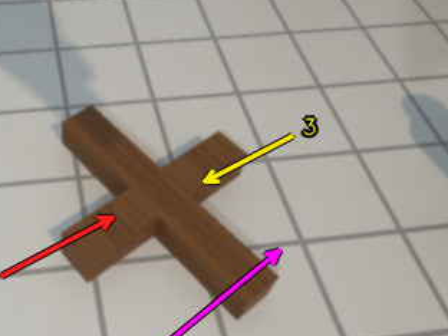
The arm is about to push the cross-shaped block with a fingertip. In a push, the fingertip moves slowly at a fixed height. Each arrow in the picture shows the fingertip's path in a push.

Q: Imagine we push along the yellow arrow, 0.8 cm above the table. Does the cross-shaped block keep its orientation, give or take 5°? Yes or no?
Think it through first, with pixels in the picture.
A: The push goes from (291, 136) to (205, 181).
In the picture, it goes mostly left.
The center of mass is at (157, 202).
The push's line passes through the center of mass.
Pushing left, through the center of mass, slides it with almost no turn.
Answer: Yes
